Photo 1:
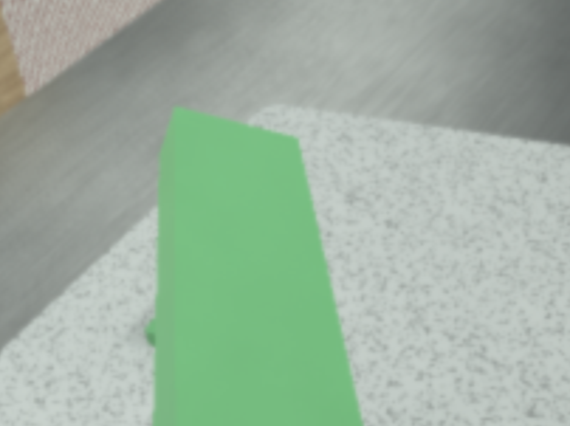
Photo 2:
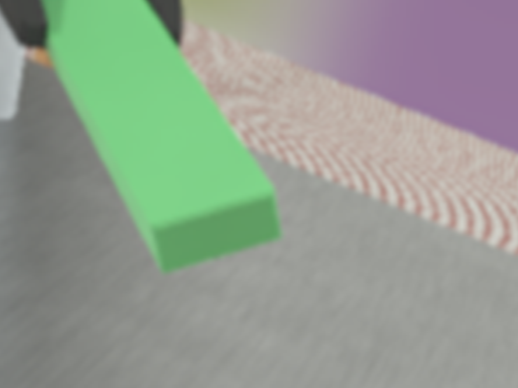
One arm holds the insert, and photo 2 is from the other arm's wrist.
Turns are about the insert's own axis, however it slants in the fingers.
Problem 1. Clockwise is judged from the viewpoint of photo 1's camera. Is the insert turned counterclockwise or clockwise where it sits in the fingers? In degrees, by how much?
clockwise, 17 deg

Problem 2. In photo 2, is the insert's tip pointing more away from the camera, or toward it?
toward

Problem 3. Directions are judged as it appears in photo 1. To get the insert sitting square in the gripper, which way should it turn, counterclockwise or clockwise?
counterclockwise

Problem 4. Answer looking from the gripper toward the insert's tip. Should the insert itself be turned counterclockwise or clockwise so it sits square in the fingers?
counterclockwise

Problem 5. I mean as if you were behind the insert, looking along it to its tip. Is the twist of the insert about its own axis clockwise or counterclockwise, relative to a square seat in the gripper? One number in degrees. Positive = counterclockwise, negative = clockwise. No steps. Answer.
-17
